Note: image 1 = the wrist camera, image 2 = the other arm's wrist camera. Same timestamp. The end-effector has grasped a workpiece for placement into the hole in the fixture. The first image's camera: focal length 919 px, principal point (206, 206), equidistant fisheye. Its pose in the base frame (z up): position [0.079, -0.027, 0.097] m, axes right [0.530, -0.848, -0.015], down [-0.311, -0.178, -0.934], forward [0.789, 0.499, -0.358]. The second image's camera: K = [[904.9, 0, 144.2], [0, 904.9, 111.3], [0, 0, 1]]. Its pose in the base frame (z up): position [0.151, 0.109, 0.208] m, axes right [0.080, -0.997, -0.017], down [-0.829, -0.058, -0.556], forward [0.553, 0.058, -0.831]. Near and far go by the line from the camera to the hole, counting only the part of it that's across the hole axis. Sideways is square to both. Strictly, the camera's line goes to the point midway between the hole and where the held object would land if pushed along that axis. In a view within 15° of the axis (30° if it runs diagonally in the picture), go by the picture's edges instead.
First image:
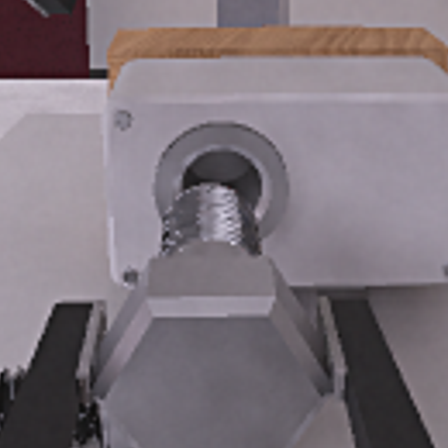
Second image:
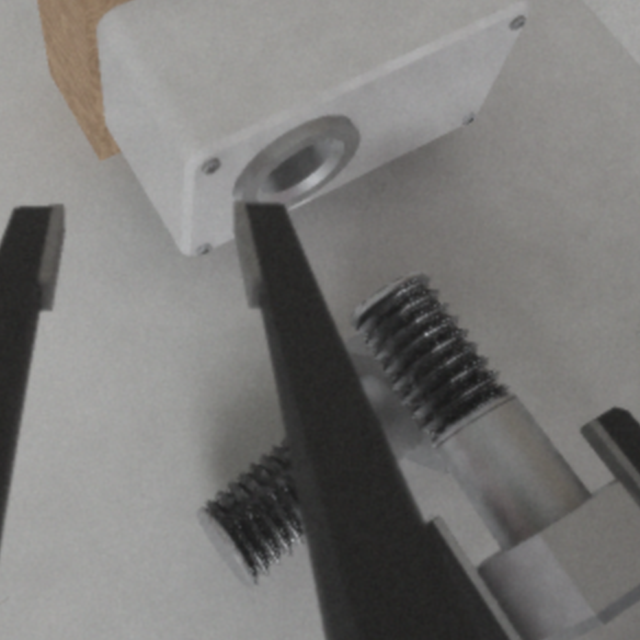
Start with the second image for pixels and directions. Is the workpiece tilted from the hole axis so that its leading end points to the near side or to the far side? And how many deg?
0 degrees
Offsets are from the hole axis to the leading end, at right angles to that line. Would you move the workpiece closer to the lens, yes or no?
No
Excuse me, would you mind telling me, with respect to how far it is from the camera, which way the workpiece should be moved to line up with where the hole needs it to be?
Farther from the camera
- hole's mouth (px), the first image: (221, 191)
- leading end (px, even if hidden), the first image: (209, 226)
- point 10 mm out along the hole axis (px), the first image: (222, 205)
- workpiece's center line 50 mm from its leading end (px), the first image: (211, 345)
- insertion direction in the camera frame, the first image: [0.00, -0.36, 0.93]
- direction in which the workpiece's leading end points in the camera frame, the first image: [0.00, -0.36, 0.93]
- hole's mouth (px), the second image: (301, 173)
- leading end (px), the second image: (386, 297)
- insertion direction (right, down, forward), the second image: [-0.46, -0.73, 0.50]
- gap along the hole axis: 36 mm
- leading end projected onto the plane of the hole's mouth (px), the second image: (293, 166)
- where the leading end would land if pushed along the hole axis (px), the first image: (209, 170)
